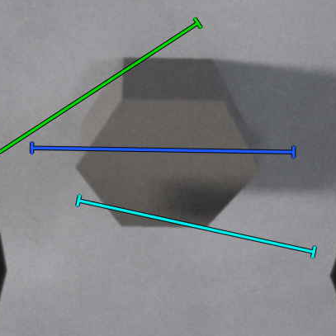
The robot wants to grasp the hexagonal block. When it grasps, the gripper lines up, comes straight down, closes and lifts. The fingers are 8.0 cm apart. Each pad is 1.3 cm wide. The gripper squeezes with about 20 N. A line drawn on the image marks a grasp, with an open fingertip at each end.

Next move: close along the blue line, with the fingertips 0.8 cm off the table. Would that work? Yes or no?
Yes
